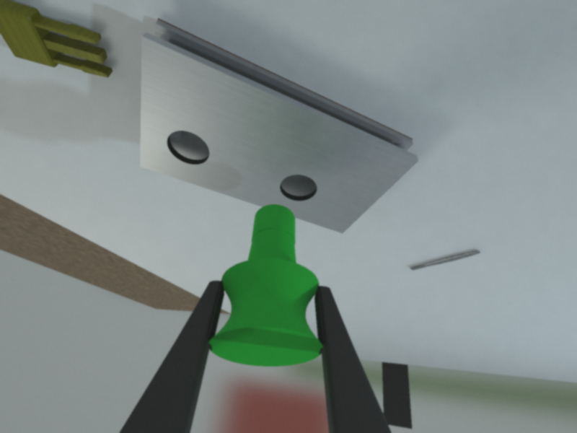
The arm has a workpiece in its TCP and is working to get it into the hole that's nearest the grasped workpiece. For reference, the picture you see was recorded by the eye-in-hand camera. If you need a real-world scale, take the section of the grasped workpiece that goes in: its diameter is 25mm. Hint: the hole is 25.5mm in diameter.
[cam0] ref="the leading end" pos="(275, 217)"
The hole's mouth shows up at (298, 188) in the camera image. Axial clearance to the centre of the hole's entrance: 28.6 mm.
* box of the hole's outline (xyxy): [279, 174, 317, 200]
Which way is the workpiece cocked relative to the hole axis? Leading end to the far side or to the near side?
far side
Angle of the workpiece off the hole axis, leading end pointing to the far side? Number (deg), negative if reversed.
5
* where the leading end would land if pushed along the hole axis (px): (279, 185)
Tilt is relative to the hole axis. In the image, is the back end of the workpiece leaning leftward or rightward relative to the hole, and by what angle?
Rightward, 3°
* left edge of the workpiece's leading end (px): (255, 216)
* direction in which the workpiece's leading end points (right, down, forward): [0.01, -0.73, 0.68]
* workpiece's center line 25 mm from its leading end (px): (272, 250)
